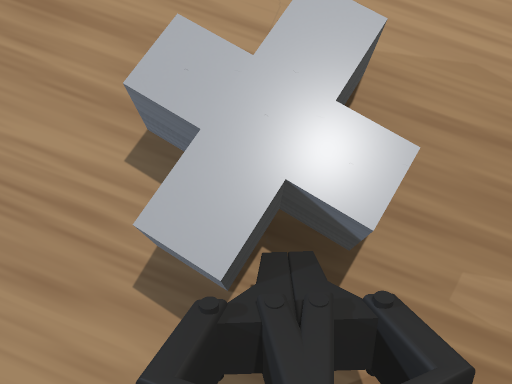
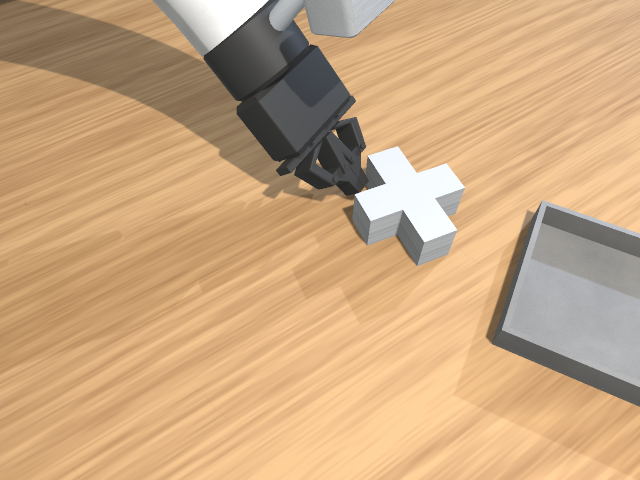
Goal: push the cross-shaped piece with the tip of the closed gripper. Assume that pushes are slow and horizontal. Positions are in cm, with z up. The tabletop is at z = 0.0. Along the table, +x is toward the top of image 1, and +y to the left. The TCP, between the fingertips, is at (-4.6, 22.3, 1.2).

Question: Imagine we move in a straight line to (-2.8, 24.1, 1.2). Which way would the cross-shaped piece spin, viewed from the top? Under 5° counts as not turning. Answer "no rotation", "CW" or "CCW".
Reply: CW

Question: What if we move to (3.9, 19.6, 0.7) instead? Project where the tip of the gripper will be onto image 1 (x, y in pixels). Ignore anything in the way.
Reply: (361, 27)

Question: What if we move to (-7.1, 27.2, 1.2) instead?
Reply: (110, 369)

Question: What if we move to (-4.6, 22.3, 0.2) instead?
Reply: (285, 278)
